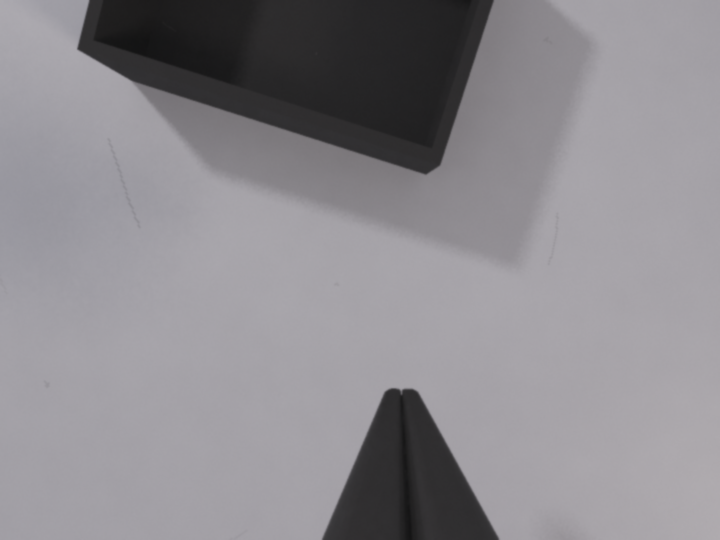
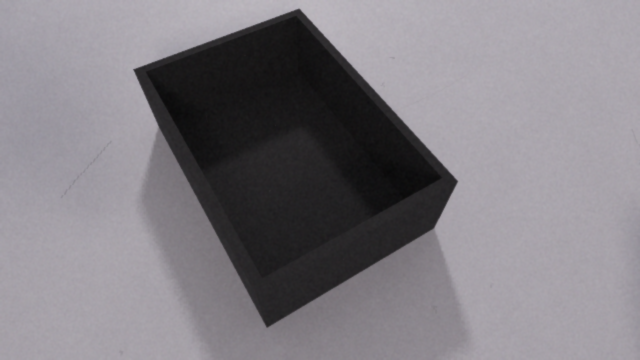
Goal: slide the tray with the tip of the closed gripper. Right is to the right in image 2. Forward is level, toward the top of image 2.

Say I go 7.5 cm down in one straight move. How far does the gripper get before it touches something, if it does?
About 6.6 cm
